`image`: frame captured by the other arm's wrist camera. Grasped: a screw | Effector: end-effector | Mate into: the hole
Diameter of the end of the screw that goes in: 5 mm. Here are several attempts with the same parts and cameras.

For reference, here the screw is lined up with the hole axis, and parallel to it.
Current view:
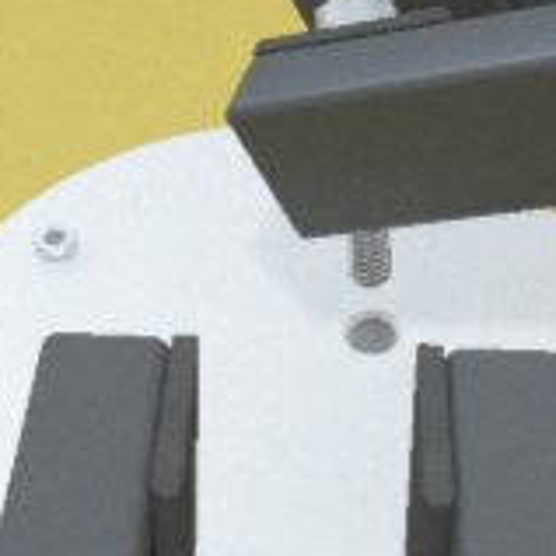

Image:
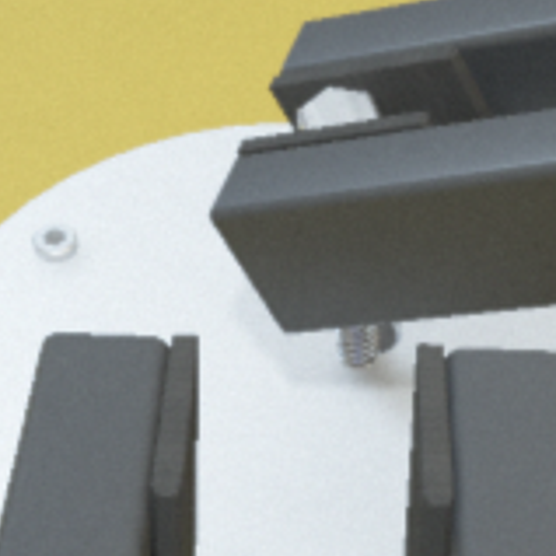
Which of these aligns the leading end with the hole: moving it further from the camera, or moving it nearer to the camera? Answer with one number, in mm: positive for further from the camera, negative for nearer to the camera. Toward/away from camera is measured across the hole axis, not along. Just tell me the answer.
+3.2
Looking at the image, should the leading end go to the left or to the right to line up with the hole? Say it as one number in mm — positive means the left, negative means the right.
-1.7
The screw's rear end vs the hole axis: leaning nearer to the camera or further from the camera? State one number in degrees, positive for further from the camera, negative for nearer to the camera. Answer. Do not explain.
-1.6
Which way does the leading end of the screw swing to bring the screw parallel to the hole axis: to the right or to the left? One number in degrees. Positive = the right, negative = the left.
-1.1
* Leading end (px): [358, 353]
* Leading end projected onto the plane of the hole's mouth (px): [358, 354]
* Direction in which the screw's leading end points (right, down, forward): [0.05, 0.62, 0.78]

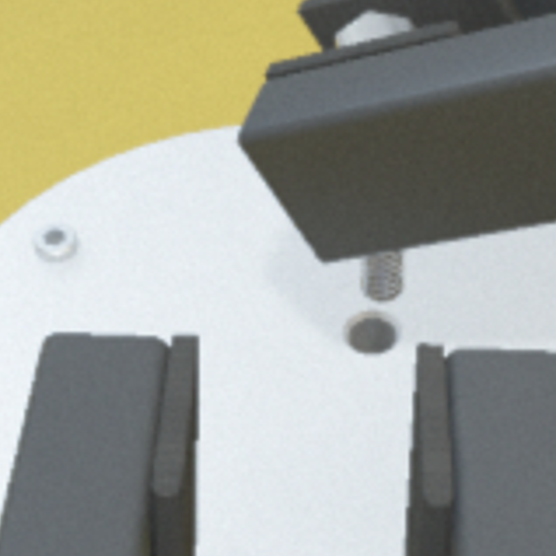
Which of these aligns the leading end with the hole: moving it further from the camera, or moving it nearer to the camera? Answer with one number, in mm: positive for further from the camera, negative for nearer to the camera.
+2.6
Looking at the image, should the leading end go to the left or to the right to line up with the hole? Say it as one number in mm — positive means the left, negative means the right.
+1.3
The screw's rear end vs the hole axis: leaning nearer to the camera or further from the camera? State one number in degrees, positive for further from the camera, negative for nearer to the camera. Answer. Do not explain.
-2.9
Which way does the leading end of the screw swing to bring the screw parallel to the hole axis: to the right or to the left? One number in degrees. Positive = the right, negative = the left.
+0.9
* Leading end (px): [382, 287]
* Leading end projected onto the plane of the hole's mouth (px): [384, 349]
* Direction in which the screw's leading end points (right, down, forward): [0.01, 0.61, 0.79]

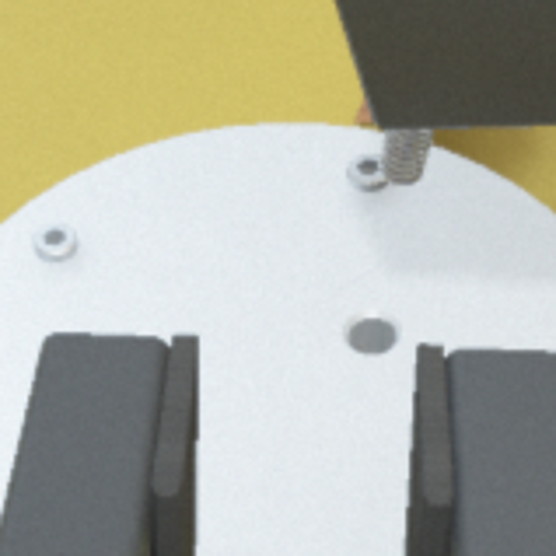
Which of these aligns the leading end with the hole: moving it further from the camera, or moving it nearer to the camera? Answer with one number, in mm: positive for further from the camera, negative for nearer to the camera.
+2.3
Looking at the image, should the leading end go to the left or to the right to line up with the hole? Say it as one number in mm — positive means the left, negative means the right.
+3.6
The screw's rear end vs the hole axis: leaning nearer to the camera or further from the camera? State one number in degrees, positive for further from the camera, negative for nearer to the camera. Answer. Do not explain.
-2.5
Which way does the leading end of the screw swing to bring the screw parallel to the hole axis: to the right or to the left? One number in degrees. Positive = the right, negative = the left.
+10.6
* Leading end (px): [400, 170]
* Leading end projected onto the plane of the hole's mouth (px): [404, 346]
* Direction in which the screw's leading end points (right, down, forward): [-0.16, 0.61, 0.78]
